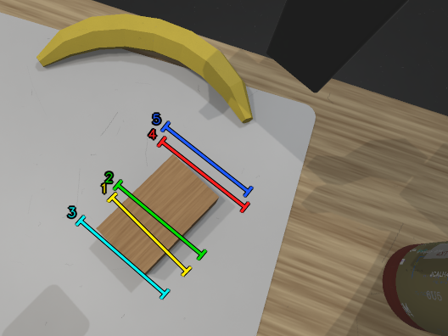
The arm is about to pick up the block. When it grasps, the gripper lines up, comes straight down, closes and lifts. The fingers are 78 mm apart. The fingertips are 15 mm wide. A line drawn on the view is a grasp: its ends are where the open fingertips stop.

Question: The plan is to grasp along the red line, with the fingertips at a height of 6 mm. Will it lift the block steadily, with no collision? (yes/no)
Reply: no
